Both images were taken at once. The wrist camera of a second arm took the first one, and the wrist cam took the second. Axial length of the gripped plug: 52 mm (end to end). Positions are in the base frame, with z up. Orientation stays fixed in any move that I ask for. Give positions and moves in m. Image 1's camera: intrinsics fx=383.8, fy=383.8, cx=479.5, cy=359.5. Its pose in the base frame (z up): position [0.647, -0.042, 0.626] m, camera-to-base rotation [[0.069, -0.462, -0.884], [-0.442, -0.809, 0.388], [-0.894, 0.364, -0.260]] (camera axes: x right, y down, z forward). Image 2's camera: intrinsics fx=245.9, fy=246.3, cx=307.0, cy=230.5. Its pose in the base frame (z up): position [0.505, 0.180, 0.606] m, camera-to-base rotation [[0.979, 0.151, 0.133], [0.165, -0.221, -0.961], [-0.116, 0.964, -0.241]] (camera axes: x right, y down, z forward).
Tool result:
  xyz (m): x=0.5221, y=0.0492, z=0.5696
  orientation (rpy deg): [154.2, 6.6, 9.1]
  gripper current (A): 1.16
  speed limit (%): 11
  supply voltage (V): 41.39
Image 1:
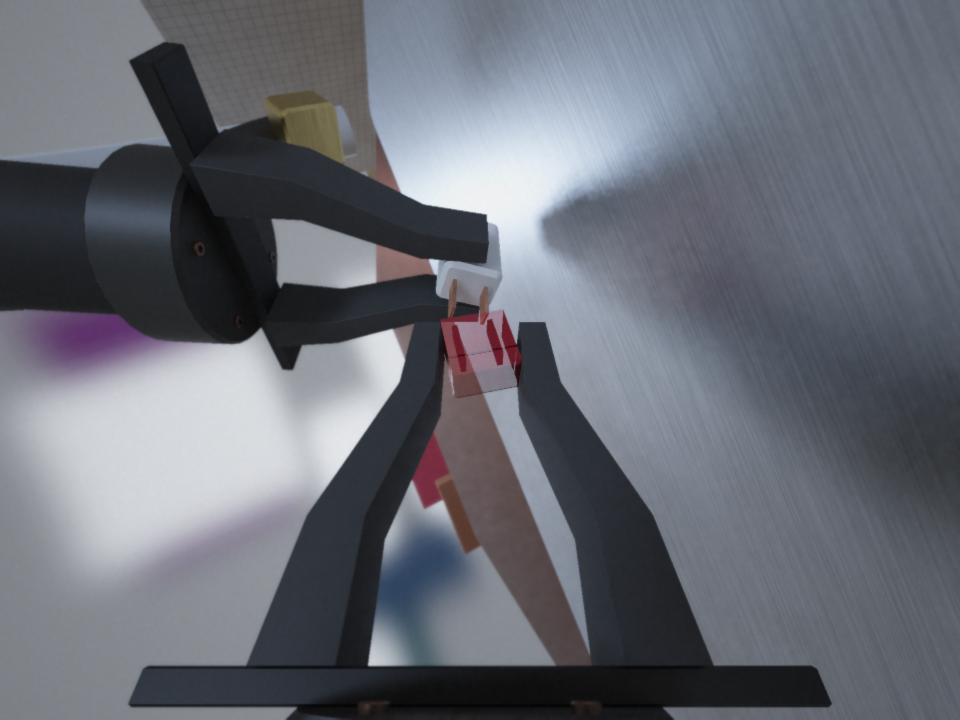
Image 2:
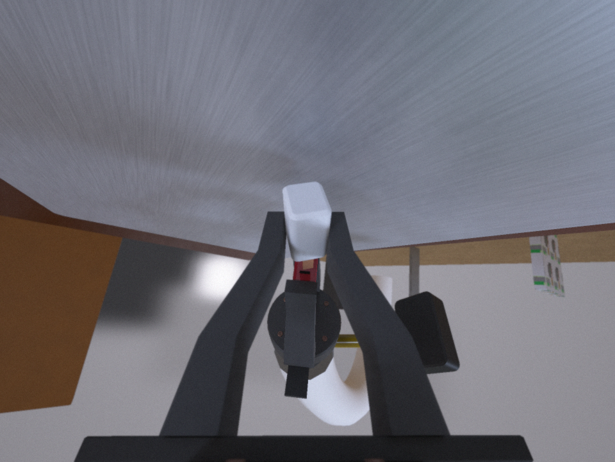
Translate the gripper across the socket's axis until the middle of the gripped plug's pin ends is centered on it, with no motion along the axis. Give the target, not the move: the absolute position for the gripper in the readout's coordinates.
x=0.5221, y=0.0492, z=0.5695
